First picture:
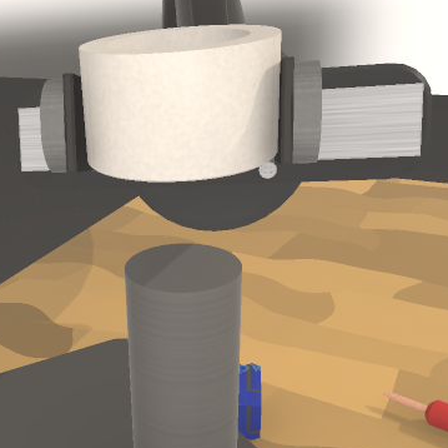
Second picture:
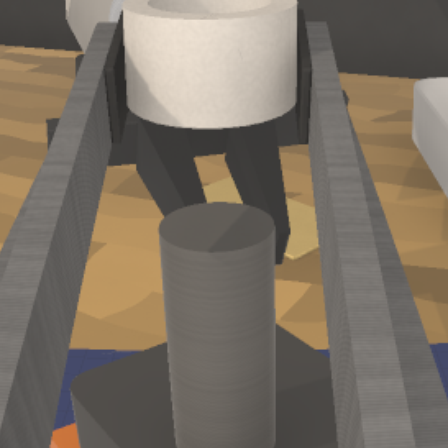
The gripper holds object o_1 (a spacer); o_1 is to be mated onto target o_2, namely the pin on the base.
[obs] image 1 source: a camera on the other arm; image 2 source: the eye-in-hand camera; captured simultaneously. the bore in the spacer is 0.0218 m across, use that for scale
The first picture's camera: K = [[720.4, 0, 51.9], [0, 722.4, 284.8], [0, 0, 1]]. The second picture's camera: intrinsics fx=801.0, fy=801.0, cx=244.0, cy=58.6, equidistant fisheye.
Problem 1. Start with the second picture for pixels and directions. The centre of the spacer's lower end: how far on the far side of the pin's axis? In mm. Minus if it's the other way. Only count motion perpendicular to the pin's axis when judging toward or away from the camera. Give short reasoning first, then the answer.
The second picture: bottom at [211, 100], pin at [216, 225]
The first picture: bottom at [180, 154], pin at [182, 266]
Let g be the gap along the axis, d the offset away from the second picture's camera, and s the offset to the right in the second picture
s ≈ 0.0 mm
In the second picture it looks 22.6 mm out along the axis: 0.9 g + 0.43 d = 22.6
In the first picture it looks 18.4 mm out along the axis: 0.91 g - 0.42 d + 0.01 s = 18.4
Solving: g = 22.6 mm, d = 5.2 mm
Answer: 5.2
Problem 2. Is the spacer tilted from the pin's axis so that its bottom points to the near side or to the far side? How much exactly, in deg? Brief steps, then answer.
If it were straight, the spacer would be seen about 73° from end-on
It's seen about 72° from end-on
Its tail end leans 73 - 72 = 1° to the near side, so its bottom points to the far side
Answer: 1° to the far side
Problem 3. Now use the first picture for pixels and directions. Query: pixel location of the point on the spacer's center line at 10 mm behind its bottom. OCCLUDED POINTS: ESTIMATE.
[178, 92]
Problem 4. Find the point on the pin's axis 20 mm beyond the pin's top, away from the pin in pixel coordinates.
[181, 161]
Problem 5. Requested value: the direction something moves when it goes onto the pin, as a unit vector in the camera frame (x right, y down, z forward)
[0.09, 0.89, 0.44]
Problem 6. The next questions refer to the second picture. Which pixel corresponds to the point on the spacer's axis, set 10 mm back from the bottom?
[210, 46]
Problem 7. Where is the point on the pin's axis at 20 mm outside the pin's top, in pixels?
[212, 122]
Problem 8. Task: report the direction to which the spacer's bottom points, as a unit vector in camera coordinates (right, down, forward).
[0.01, 0.97, 0.26]
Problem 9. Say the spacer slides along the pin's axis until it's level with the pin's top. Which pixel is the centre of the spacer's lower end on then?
[215, 214]
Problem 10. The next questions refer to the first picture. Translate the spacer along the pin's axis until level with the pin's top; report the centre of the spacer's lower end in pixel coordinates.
[181, 278]
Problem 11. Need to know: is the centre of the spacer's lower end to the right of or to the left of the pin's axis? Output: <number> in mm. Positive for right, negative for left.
-0.1
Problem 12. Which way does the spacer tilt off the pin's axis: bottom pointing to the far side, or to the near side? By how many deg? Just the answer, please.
1° to the near side
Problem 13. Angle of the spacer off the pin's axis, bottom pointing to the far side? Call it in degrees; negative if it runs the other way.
-1
